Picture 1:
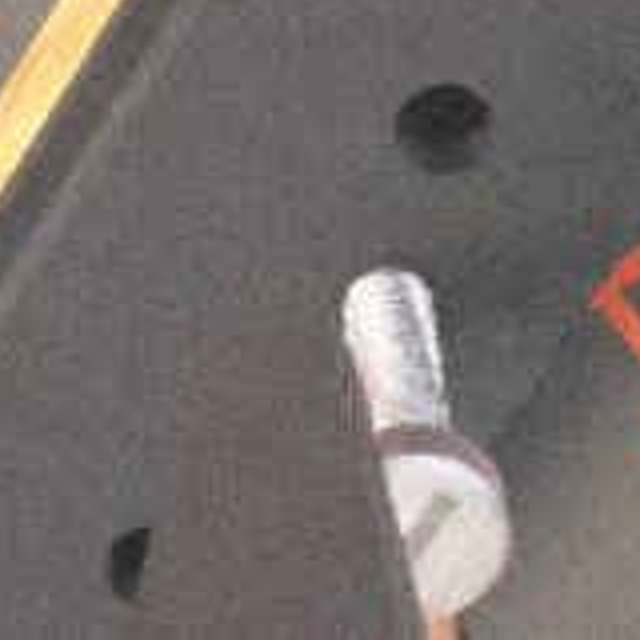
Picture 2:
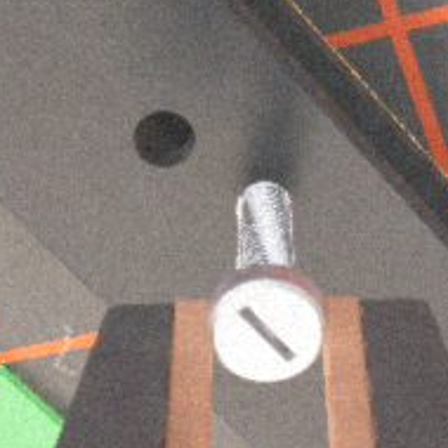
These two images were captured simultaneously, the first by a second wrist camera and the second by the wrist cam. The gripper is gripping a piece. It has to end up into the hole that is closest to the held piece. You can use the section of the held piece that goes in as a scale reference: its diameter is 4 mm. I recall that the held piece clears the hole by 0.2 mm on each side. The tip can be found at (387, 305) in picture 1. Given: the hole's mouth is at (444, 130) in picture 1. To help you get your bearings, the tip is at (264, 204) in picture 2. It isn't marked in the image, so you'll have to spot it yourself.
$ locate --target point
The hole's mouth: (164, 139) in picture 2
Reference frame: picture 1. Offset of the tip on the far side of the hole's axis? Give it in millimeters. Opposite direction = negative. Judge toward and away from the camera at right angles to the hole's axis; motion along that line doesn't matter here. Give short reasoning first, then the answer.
Picture 1: tip at (387, 305), hole at (444, 130)
Picture 2: tip at (264, 204), hole at (164, 139)
Let g be the gap along the axis, d the offset away from picture 1's camera, and s the offset to the right in picture 1
s ≈ -3.6 mm
In picture 1 it looks 7.3 mm out along the axis: 0.46 g + 0.89 d + 0.02 s = 7.3
In picture 2 it looks 7.7 mm across the axis (right is positive): 1.0 d + 0.09 s = 7.7
Solving: g = 0.5 mm, d = 8.0 mm
Answer: 8.0

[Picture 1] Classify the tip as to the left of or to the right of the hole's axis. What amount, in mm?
3.6 mm left

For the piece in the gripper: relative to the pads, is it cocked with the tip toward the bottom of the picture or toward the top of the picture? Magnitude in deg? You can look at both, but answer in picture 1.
0°
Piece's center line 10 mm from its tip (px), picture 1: (401, 428)
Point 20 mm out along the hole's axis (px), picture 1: (484, 371)
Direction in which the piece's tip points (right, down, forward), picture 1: [-0.01, -0.28, 0.96]
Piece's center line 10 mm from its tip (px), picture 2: (266, 271)
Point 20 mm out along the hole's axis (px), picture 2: (151, 275)
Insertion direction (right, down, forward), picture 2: [0.00, -0.49, 0.87]
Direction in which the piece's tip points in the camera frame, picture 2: [0.00, -0.49, 0.87]
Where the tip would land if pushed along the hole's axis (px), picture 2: (264, 202)
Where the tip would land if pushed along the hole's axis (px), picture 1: (387, 301)

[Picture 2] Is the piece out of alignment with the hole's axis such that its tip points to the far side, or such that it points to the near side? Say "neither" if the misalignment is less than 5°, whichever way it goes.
neither
